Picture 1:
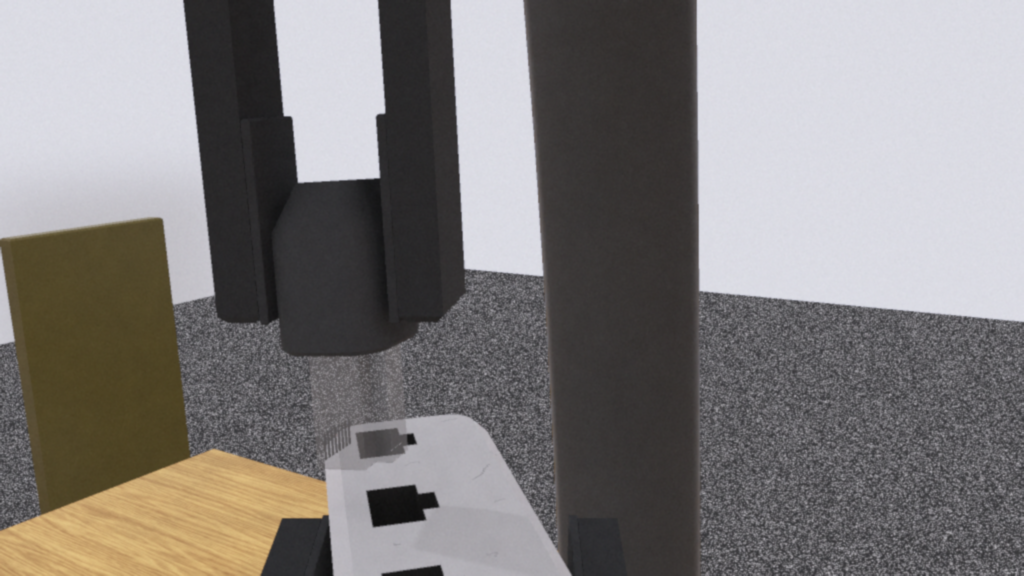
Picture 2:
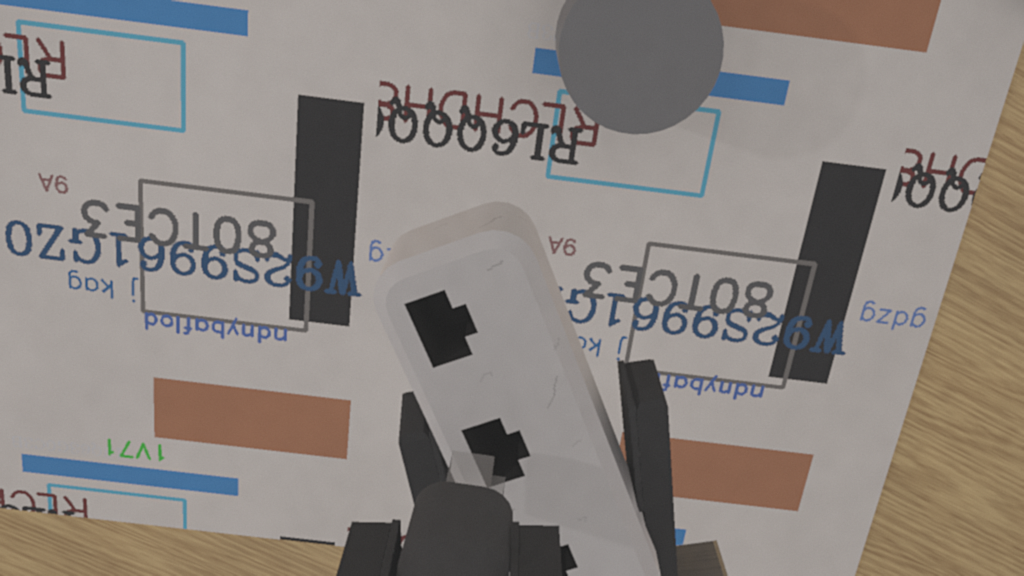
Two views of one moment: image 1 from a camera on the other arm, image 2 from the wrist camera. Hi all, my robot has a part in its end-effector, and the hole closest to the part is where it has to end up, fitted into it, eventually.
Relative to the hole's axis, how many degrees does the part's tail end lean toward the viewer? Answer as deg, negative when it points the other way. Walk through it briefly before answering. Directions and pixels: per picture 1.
If it were straight, the part would be seen about 69° from end-on
It's seen about 73° from end-on
Its tail end leans 73 - 69 = 4° away from the viewer, so its tip points toward the viewer
So: -4
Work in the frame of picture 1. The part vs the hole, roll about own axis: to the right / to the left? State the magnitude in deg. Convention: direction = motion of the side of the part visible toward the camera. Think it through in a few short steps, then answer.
Across its tip, its midline runs from (331,455) to (392,457)
Matched to the hole, that would run from (327,460) to (395,452)
So it's rolled about 29° to the left
So: 29° left
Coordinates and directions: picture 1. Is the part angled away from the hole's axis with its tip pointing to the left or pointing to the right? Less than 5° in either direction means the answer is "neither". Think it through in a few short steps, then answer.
Tip at (361,456)
30 mm back along its center line: (343,227)
If it were straight, that would be at (343,228)
The difference has a component of 0.6 px to the left
At about 8.08 px/mm, that's 0.6 / 8.08 = 0.1 mm
Its tail end leans asin(0.1 / 30) = 0° that way
So: neither
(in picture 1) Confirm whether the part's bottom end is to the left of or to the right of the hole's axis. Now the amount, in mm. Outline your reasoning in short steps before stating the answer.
Tip at (361,456), hole at (395,504)
Gap along the axis ≈ 7.4 mm
Pushed straight in, it lands at (365,508)
Its miss has a component of 29.7 px to the left
Scale that way ≈ 7.63 px/mm
Offset = 29.7 / 7.63 = 3.9 mm
So: 3.9 mm left
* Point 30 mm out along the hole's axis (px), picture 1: (379,284)
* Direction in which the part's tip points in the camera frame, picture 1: [0.06, 0.99, 0.12]
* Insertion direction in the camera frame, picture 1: [0.04, 0.98, 0.20]
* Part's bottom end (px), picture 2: (469,485)
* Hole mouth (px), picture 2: (493,453)
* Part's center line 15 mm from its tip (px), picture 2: (460,536)
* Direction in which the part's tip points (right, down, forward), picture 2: [0.04, -0.29, 0.95]
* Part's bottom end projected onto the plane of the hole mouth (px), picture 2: (471,460)
